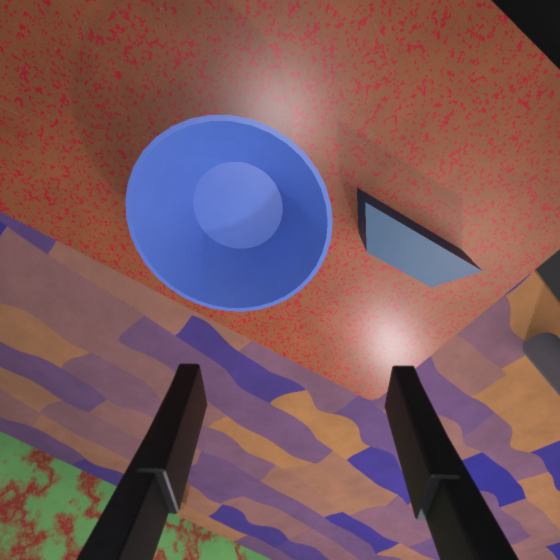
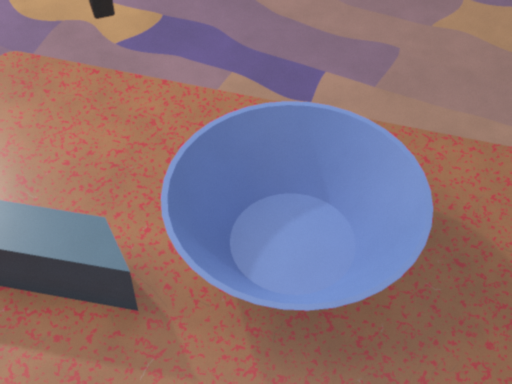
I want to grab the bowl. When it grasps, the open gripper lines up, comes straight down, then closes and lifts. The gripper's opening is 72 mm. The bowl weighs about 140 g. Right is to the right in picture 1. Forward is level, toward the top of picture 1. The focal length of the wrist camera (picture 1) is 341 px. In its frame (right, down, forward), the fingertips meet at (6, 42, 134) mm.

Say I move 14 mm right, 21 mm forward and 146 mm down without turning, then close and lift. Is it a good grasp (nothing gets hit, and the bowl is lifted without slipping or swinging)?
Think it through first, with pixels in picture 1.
Open fingertips: (264, 210) and (364, 209)
Their height above the table: 45 mm
Way in: clear.
The fingers overlap it by 4 mm from their tips.
Width at the pads: 10 mm
Once gripped, the pads press on it about 20° from head-on.
Weight: about 140 g
Center of mass: (234, 214), 73 mm horizontally from the middle of where it's gripped
That's more twist than the pads can resist.
Answer: No

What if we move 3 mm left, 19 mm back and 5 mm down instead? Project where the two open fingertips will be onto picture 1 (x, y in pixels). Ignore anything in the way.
(205, 405) and (371, 407)

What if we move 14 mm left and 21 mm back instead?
(176, 418) and (345, 421)
